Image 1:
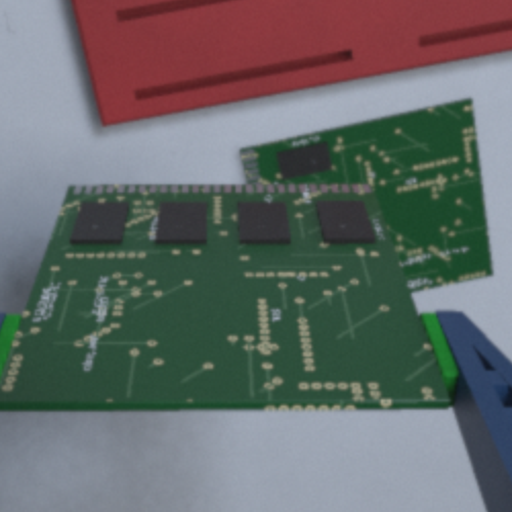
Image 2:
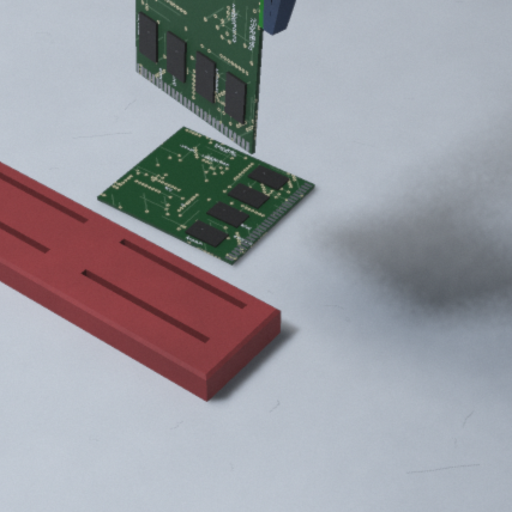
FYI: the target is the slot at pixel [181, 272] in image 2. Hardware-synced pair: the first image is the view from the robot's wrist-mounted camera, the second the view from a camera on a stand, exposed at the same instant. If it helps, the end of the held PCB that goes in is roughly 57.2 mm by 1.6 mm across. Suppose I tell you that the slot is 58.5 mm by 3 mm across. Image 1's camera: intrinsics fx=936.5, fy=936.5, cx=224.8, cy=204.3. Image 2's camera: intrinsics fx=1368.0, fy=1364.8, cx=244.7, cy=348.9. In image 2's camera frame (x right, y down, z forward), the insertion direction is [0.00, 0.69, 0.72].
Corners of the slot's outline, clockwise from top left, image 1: (133, 90), (351, 49), (353, 60), (135, 100)
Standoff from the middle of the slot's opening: 76.5 mm
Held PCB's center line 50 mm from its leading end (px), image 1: (220, 332)
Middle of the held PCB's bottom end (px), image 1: (220, 187)
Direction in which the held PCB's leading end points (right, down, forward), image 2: [-0.05, 0.69, 0.72]
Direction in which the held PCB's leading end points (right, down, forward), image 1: [-0.01, -0.42, 0.91]
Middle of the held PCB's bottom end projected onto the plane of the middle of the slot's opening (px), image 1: (211, 80)
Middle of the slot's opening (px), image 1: (243, 75)
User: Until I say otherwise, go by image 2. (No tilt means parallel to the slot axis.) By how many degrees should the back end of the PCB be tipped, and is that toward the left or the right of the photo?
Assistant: 3°, toward the left.
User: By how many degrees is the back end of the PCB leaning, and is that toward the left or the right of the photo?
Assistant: 3°, toward the right.
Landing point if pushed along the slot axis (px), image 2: (199, 282)
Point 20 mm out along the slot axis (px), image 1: (247, 96)
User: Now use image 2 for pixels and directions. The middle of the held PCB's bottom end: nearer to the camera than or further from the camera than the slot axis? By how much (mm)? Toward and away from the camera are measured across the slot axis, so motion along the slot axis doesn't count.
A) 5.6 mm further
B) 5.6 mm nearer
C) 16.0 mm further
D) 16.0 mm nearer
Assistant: B
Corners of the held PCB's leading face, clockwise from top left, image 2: (137, 73), (141, 71), (253, 151), (249, 153)
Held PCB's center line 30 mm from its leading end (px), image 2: (195, 31)
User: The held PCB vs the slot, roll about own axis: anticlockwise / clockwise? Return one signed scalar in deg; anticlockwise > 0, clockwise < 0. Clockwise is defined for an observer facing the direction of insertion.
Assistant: -10
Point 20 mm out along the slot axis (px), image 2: (179, 231)
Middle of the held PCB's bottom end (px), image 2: (193, 111)
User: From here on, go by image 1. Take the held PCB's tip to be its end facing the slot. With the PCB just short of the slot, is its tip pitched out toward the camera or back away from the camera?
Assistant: Out toward the camera
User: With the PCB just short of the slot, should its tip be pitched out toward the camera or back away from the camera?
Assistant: Back away from the camera
